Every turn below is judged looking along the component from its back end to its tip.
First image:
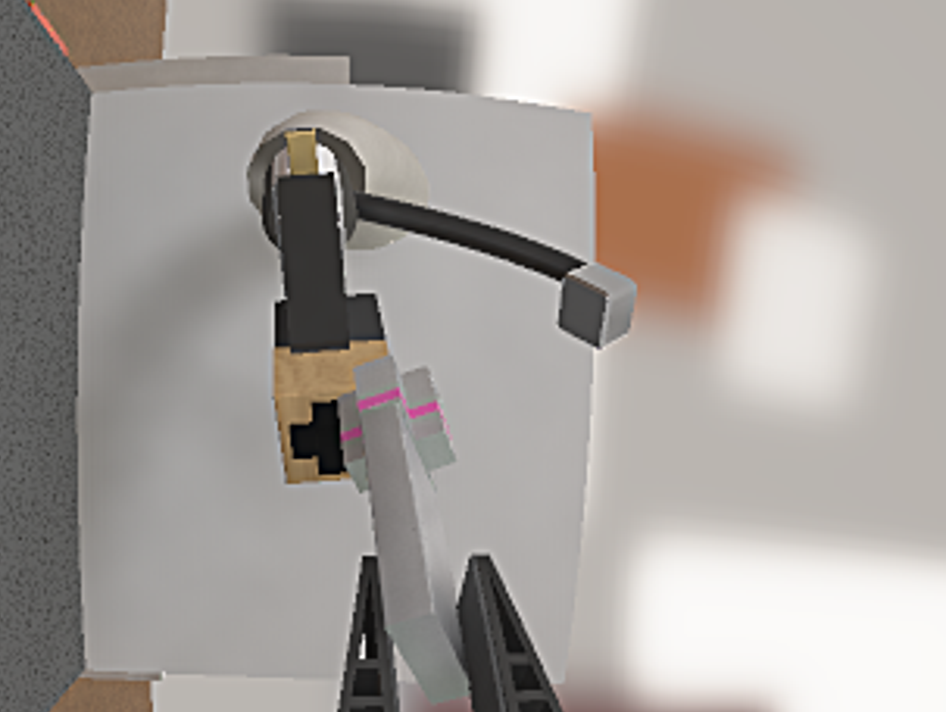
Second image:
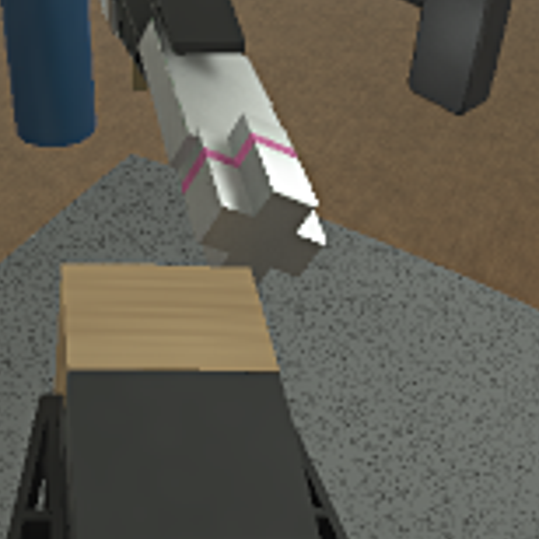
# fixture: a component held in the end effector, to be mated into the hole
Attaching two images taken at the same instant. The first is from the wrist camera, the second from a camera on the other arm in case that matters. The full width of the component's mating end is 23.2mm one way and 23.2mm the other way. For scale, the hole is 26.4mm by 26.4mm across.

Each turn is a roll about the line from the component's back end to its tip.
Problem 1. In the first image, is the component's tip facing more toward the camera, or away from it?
Away
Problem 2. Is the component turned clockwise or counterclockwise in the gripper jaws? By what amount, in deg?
24° counterclockwise
